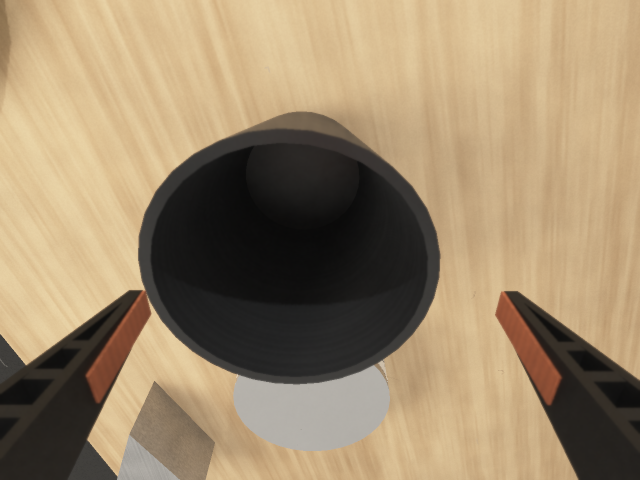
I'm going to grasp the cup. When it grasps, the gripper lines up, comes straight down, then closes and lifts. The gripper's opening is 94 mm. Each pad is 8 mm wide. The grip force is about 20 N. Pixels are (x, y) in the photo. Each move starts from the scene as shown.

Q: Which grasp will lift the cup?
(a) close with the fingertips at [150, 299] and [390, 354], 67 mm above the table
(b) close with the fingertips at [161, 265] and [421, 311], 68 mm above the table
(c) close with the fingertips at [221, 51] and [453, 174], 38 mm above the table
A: (b)
